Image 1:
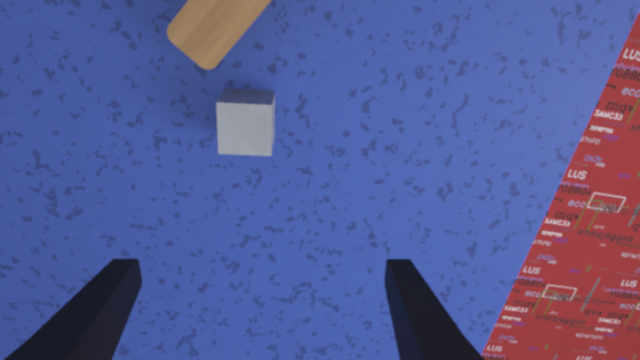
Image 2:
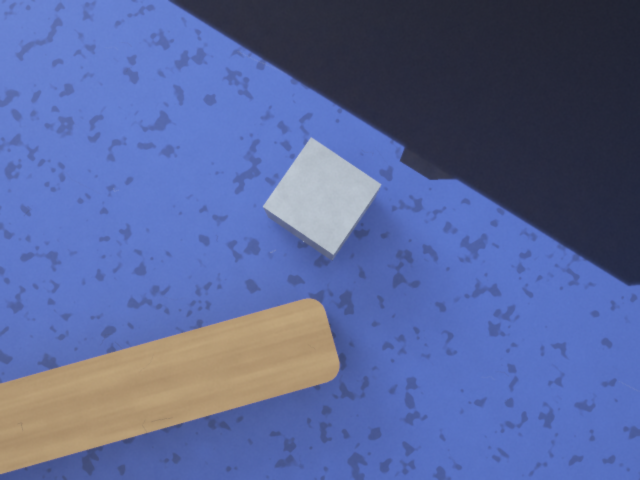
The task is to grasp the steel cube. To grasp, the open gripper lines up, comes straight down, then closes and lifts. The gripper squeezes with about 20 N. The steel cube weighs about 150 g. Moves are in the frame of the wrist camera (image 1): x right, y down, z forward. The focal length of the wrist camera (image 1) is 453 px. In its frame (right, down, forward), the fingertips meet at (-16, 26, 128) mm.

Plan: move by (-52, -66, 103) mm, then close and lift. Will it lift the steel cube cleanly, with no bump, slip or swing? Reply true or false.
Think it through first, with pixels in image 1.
Open fingertips: (117, 99) and (254, 101)
Their height above the table: 12 mm
Way in: a finger hits the steel cube at (262, 116).
Answer: false

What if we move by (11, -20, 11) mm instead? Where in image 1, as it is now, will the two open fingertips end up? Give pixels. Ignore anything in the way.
(191, 197) and (416, 198)

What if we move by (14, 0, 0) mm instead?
(190, 270) and (433, 269)
